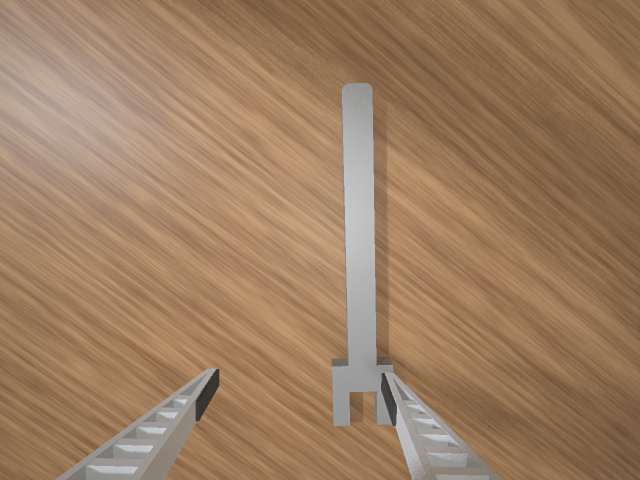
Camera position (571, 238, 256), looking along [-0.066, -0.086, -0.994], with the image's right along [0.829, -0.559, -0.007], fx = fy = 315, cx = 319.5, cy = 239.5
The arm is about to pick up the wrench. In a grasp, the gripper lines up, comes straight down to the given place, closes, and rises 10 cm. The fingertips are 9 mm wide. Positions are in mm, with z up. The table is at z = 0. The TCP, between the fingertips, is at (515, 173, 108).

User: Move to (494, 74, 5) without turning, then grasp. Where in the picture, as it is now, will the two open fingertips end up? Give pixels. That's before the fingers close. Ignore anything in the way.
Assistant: (307, 415) and (401, 417)

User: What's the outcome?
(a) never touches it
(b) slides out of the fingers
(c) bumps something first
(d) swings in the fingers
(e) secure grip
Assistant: d

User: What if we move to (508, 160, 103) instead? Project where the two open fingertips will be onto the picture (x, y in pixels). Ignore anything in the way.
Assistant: (225, 399) and (381, 403)

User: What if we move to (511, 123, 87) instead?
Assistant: (277, 427) and (416, 431)
